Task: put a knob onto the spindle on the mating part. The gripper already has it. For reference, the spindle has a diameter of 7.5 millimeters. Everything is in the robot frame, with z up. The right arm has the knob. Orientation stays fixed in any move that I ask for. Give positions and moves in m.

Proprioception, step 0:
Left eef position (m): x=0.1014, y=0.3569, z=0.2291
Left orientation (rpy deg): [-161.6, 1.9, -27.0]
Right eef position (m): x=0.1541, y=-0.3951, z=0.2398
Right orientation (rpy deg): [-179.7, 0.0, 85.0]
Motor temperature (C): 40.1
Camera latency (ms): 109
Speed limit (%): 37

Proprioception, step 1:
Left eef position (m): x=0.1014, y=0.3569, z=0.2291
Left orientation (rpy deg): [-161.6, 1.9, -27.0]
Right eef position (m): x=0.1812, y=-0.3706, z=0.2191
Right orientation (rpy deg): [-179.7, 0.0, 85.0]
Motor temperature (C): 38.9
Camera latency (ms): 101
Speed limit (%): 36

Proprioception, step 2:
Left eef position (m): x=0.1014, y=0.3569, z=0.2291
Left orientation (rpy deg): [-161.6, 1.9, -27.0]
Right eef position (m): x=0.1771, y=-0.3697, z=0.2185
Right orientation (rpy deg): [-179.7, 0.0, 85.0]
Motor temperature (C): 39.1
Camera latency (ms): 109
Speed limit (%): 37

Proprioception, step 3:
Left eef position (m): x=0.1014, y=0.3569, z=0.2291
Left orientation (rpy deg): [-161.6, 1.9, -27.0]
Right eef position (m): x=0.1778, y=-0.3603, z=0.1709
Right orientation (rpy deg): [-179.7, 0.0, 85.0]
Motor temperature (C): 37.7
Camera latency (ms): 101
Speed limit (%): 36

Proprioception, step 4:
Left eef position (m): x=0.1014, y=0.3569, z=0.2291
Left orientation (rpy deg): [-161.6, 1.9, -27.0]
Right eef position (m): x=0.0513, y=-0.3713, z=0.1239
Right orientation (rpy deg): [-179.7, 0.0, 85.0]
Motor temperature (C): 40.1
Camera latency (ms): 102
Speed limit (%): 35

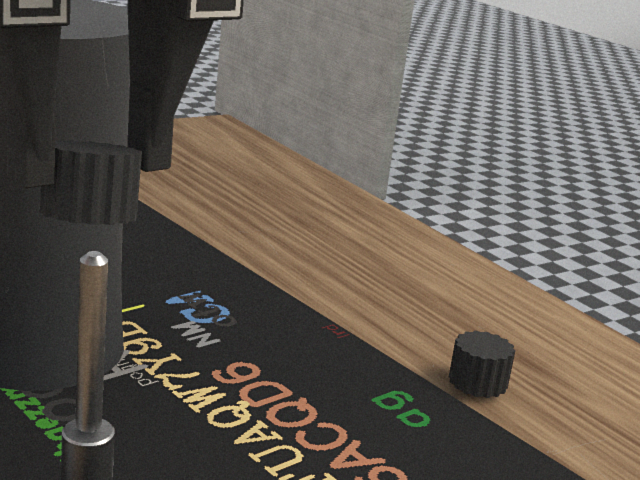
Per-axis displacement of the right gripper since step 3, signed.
x=-0.1265, y=-0.0110, z=-0.0470

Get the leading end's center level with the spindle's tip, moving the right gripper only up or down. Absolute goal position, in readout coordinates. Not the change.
x=0.0513, y=-0.3713, z=0.1138
